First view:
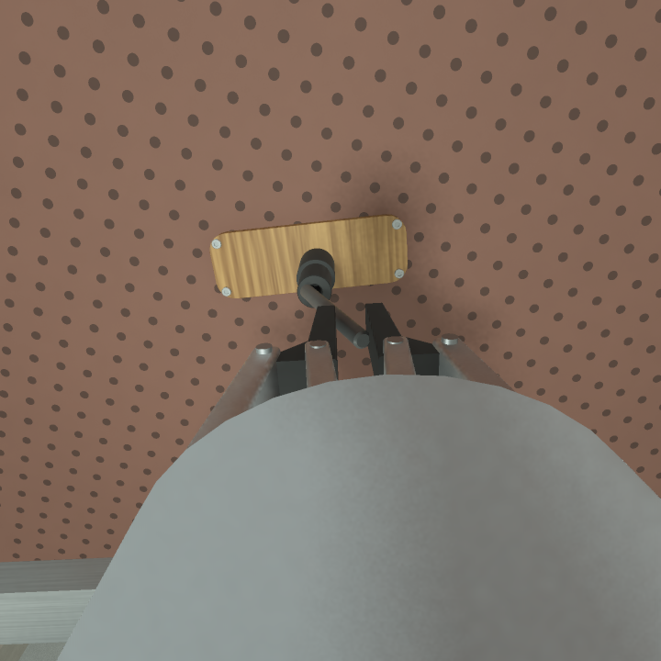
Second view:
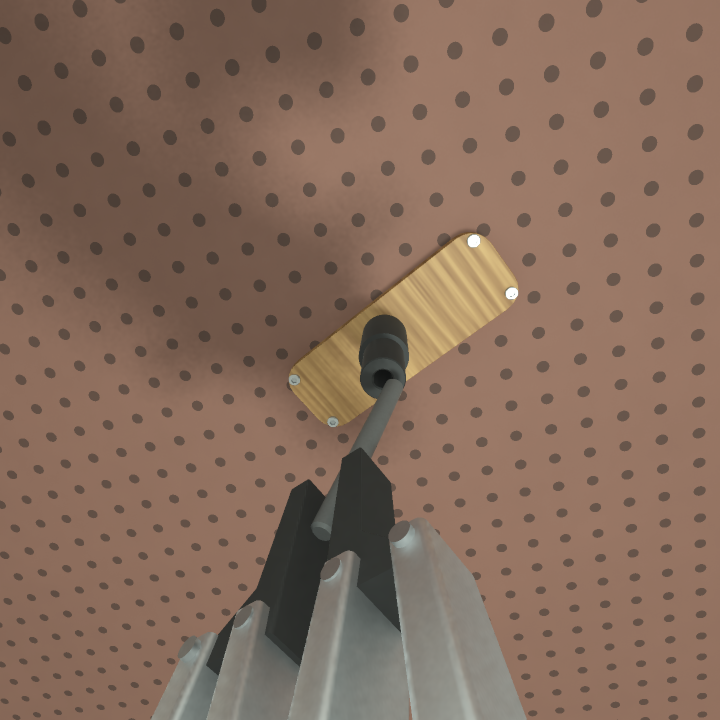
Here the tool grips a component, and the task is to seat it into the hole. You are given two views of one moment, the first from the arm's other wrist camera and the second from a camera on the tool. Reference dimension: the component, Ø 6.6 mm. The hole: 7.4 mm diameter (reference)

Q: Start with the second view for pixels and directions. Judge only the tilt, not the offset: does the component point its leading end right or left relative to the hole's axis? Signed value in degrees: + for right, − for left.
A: 16

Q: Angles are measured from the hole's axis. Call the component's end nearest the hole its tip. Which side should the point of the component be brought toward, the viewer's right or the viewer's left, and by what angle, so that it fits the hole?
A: The viewer's left, 16°

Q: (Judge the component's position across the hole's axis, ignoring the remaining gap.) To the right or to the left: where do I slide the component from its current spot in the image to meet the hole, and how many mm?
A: To the left, 4 mm

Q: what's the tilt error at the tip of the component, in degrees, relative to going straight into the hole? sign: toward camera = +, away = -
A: +12°

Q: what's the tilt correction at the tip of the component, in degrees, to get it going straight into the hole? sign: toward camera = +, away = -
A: -12°
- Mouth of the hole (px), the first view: (314, 292)
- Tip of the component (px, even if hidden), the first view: (306, 290)
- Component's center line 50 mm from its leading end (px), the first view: (345, 325)
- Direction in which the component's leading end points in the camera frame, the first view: [-0.35, -0.34, 0.87]
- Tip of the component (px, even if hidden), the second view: (394, 385)
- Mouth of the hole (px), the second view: (382, 379)
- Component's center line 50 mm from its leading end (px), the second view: (344, 486)
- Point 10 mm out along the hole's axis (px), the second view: (382, 390)
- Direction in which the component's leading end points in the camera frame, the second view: [0.33, -0.51, 0.79]
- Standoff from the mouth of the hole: 5 mm
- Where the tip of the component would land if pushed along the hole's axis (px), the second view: (394, 379)
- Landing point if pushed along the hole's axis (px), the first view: (306, 287)
